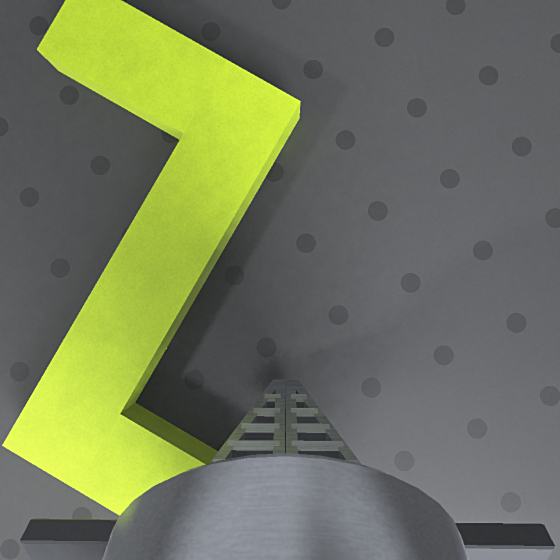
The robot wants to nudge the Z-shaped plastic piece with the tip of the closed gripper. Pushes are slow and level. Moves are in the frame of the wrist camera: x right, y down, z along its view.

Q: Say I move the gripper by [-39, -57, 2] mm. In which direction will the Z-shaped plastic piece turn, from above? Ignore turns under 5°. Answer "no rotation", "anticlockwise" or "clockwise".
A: anticlockwise
